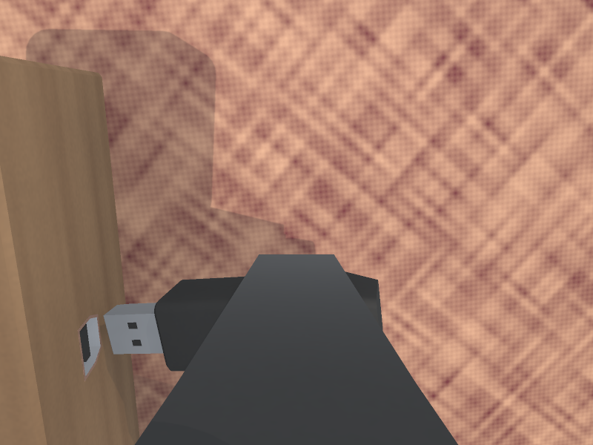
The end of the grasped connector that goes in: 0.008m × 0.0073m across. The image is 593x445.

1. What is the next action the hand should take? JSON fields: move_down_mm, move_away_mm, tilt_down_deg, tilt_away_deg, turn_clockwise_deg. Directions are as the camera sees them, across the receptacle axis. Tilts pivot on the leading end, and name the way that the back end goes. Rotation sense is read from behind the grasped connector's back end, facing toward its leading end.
{"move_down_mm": 3.0, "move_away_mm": -5.5, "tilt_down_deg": 0, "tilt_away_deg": 17, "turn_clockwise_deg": 0}
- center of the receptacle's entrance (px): [90, 342]
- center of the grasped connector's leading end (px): [118, 325]
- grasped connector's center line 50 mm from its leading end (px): [379, 317]
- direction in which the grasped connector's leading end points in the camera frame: [-0.97, 0.08, 0.23]
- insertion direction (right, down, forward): [-1.00, 0.02, -0.07]
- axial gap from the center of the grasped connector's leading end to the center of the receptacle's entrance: 3 mm
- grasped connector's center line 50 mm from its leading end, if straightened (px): [373, 317]
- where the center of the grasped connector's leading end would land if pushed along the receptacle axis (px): [102, 326]
